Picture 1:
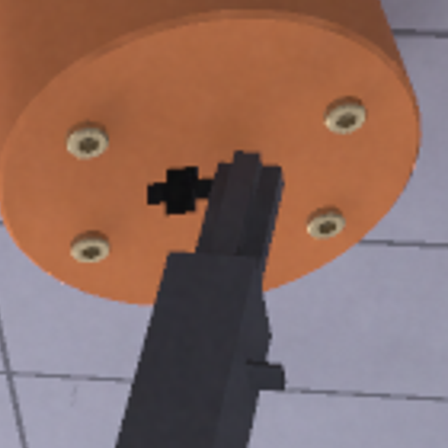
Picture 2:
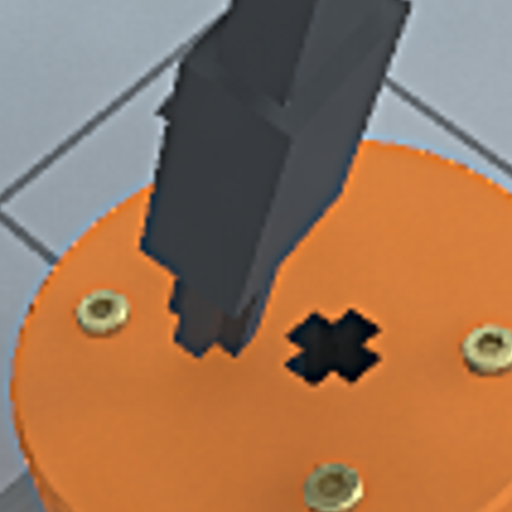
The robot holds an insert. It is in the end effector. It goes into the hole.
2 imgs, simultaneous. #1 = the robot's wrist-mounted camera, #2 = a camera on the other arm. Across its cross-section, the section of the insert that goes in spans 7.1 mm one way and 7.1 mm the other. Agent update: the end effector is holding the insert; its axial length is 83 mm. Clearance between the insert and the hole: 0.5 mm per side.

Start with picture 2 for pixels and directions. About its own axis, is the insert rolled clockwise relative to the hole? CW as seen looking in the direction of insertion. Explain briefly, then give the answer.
Across its tip, its midline runs from [176, 298] to [245, 348]
Matched to the hole, that would run from [182, 293] to [240, 353]
So it's rolled about 11° anticlockwise
Answer: No
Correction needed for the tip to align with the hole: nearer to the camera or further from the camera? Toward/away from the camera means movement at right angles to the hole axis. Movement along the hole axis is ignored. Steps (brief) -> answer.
Picture 2: tip at [211, 323], hole at [332, 347]
Picture 1: tip at [251, 171], hole at [181, 191]
Let g be the gap along the axis, d the offset away from picture 2's camera, and s the offset to the right in picture 2
s ≈ -9.4 mm
In picture 2 it looks 3.8 mm out along the axis: 0.64 g + 0.76 d + 0.04 s = 3.8
In picture 1 it looks 8.0 mm across the axis (right is positive): 0.72 d - 0.69 s = 8.0
Solving: g = 4.0 mm, d = 2.1 mm
Answer: Nearer
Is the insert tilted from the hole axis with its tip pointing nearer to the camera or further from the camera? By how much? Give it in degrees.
Further, 16°
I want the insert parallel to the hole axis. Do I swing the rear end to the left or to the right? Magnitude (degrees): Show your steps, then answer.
Tip at [211, 323]
30 mm back along its center line: [271, 122]
If it were straight, that would be at [139, 53]
The difference has a component of 113.4 px to the right
At about 14.2 px/mm, that's 113.4 / 14.2 = 8.0 mm
Its rear end leans asin(8.0 / 30) = 15° that way, so its tip points to the left
Answer: Left, 15°
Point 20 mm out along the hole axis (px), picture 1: [211, 331]
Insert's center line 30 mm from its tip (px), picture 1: [194, 408]
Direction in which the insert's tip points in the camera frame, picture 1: [0.22, -0.81, 0.54]
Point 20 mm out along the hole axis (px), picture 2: [299, 180]
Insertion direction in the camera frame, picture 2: [0.17, 0.68, 0.72]
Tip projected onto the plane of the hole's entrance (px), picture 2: [219, 354]
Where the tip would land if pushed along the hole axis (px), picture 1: [244, 144]
